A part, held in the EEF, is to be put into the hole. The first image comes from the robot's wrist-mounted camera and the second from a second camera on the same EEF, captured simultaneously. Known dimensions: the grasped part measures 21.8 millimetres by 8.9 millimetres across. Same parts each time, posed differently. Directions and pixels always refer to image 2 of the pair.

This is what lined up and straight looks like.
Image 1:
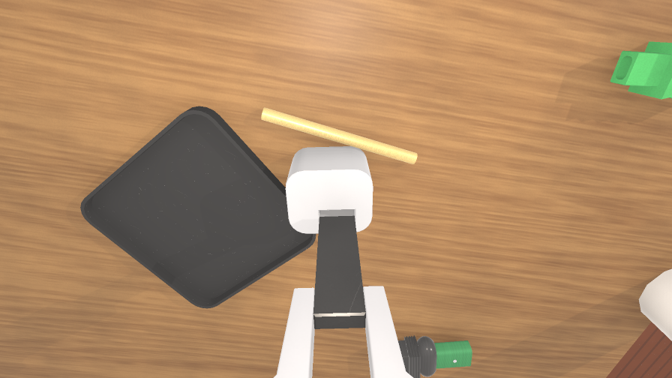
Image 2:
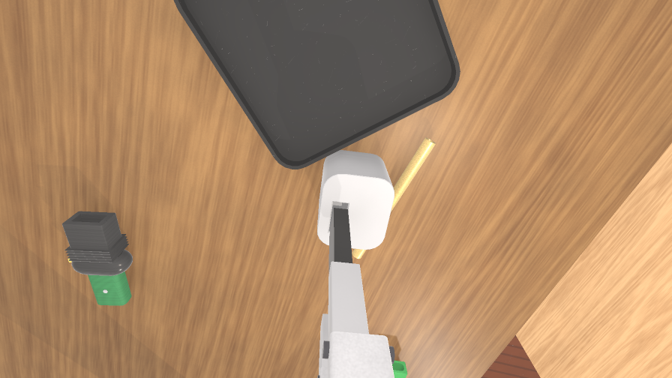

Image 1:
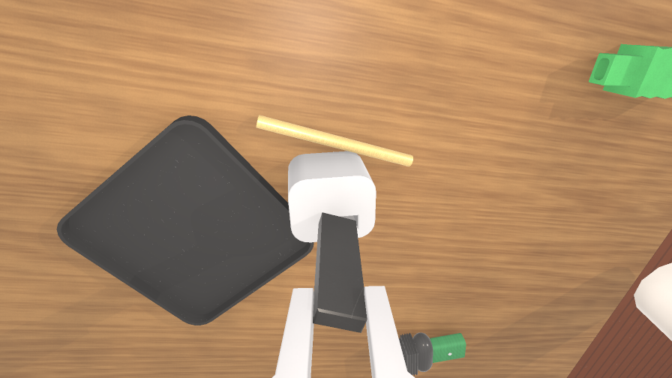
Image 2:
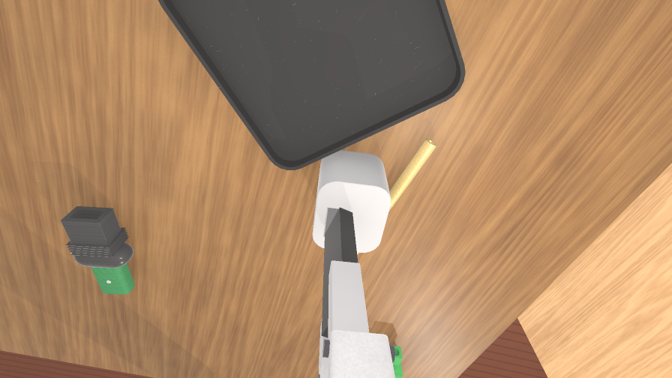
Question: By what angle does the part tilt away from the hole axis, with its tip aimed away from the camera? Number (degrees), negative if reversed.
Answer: 6
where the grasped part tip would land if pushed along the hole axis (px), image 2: (338, 221)

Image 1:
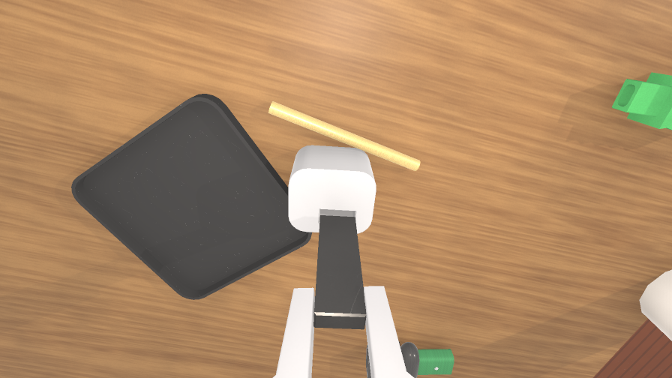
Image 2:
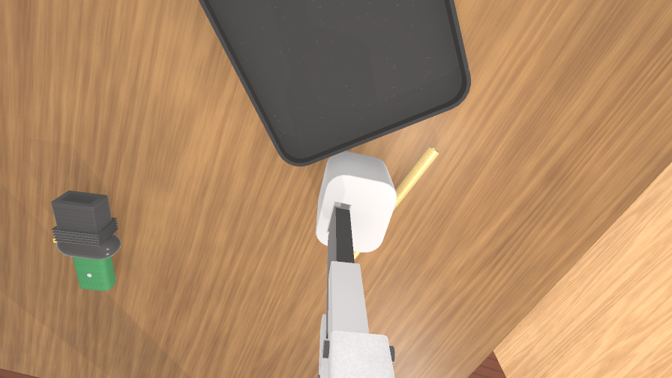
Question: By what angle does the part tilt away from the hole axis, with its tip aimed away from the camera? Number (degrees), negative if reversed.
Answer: 0
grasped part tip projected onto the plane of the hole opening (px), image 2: (338, 218)

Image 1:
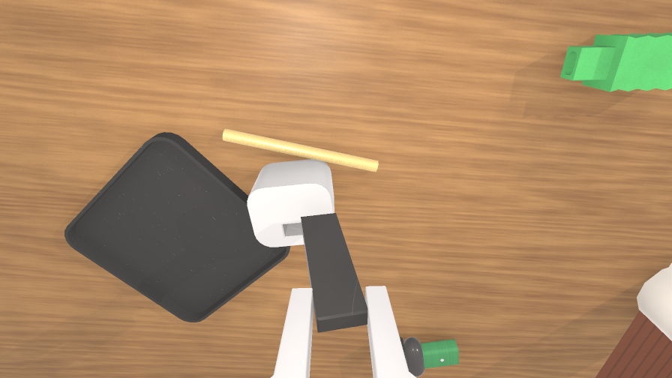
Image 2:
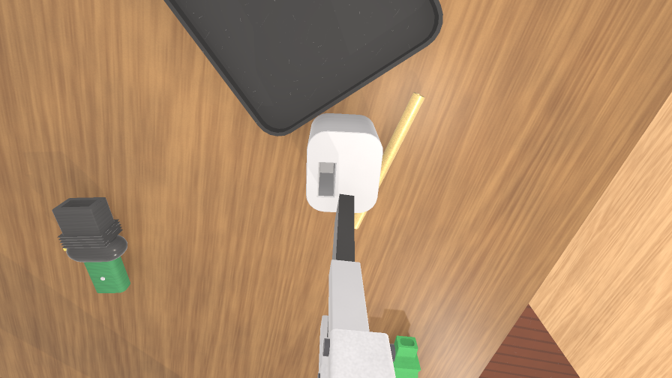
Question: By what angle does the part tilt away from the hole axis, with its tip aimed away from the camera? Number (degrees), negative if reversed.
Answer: -9
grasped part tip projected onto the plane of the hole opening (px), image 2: (343, 201)

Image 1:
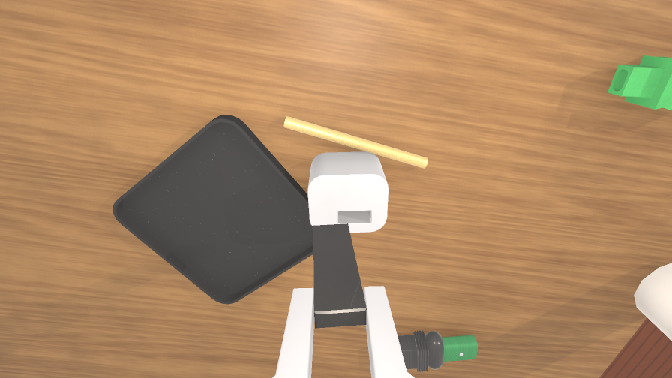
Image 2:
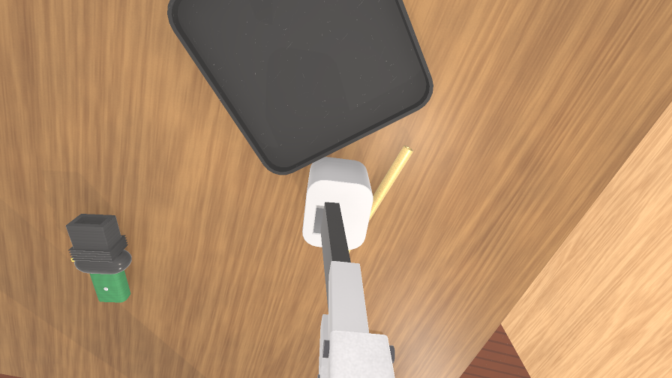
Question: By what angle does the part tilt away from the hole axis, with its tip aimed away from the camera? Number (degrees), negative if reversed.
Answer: -4
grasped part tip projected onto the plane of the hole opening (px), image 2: (329, 200)

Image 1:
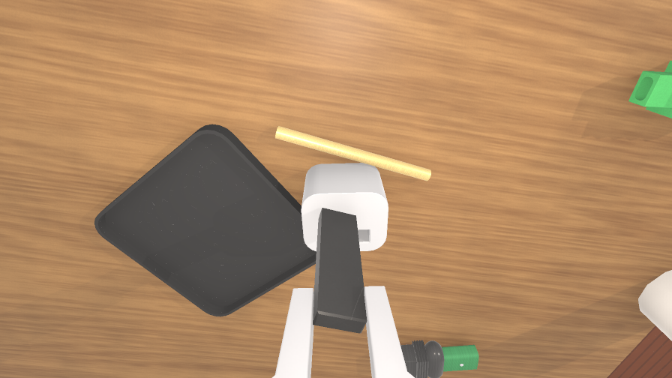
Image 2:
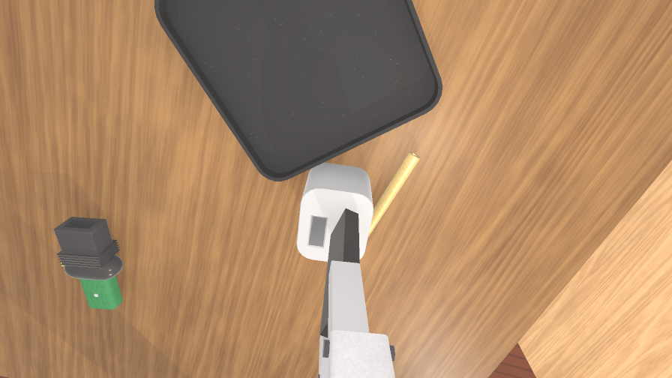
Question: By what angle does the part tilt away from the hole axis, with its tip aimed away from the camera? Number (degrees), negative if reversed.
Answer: 0
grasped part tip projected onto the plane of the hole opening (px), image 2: (344, 223)
